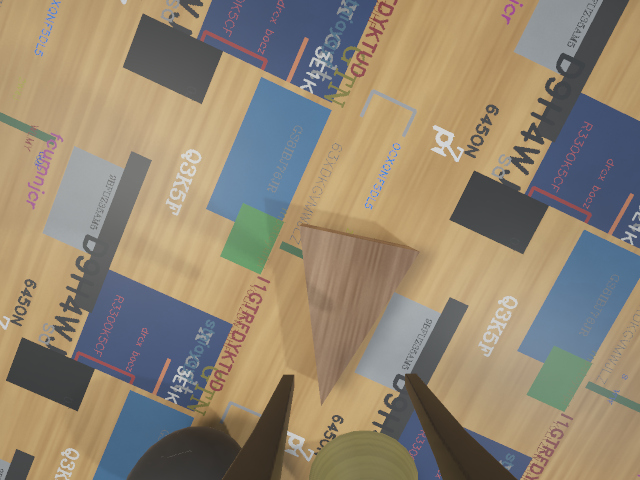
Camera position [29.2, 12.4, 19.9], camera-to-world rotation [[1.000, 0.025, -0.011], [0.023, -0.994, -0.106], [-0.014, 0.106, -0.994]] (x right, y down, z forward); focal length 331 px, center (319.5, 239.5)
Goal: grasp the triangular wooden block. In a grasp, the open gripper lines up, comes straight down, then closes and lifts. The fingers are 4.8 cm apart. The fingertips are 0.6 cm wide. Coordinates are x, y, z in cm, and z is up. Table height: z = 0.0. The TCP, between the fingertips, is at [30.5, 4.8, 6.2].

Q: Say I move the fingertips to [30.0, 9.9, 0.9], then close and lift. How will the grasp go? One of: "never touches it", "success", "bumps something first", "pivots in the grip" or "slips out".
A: bumps something first
